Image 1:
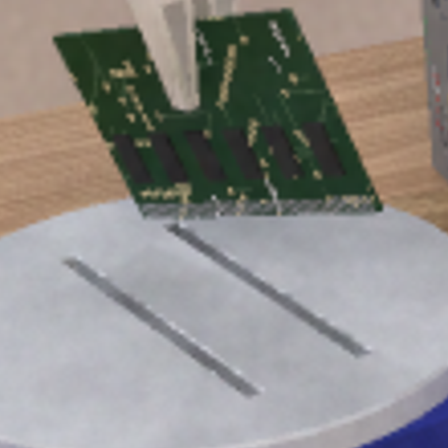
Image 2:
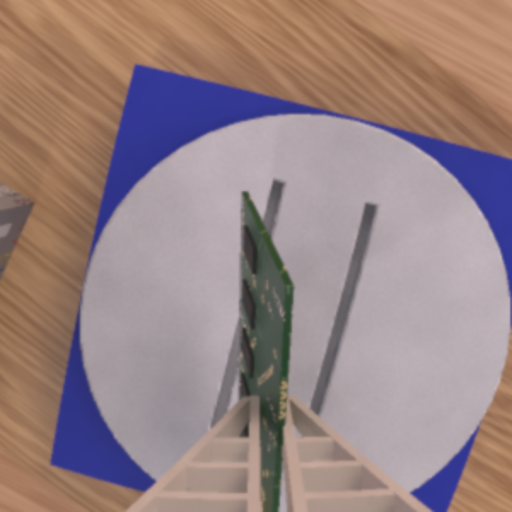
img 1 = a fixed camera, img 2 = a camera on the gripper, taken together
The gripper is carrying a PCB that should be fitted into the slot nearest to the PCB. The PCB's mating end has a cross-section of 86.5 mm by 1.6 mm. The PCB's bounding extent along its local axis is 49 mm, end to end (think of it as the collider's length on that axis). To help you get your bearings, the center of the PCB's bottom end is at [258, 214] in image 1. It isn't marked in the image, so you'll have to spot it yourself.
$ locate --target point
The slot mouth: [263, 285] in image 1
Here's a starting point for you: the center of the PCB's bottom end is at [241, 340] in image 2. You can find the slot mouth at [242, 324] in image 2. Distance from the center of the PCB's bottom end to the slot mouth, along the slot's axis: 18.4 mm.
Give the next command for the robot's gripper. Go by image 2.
Swing the PCB's rear end 12 degrees to the left and 16 degrees nearer to the camera, pivoting on its leading end. Twist it 14 degrees clockwise, as seen from its rear end. Then push it straight in.
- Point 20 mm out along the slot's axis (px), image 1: [255, 207]
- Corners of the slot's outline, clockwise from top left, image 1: [166, 226], [178, 222], [371, 350], [358, 355]
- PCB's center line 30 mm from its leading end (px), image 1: [201, 98]
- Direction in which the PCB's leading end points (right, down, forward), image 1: [0.36, 0.82, 0.44]
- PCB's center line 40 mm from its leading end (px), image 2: [270, 437]
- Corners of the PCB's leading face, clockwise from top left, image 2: [241, 198], [247, 198], [242, 450], [236, 450]
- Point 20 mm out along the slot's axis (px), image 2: [241, 344]
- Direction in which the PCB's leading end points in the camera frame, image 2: [-0.18, -0.29, 0.94]
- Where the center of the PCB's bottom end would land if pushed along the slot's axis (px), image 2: [242, 322]
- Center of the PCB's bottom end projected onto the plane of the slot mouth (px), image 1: [265, 286]
